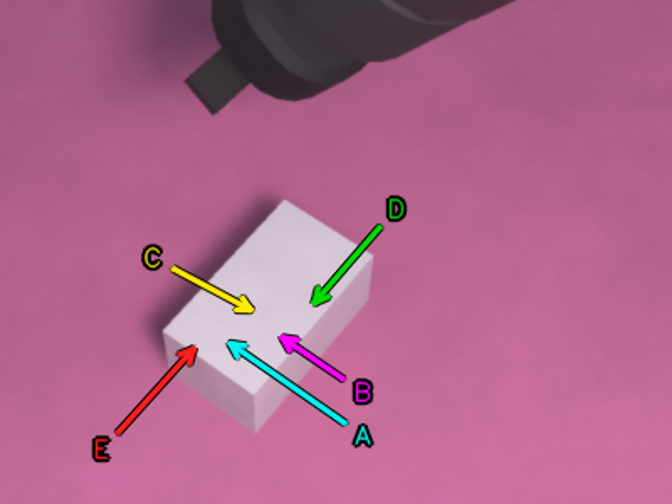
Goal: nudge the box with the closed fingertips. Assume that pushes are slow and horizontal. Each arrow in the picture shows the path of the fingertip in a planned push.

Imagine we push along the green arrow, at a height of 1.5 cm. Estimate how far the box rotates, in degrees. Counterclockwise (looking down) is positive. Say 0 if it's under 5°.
-21
